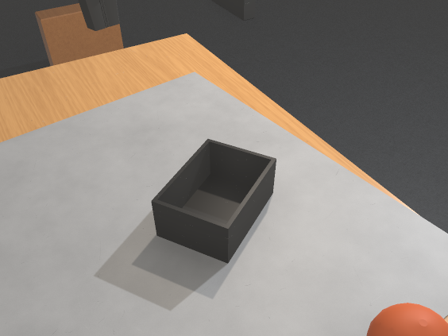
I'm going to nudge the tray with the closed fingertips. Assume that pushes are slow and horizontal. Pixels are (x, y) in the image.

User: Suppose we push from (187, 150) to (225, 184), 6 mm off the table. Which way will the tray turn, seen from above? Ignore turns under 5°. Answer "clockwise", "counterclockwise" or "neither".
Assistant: clockwise
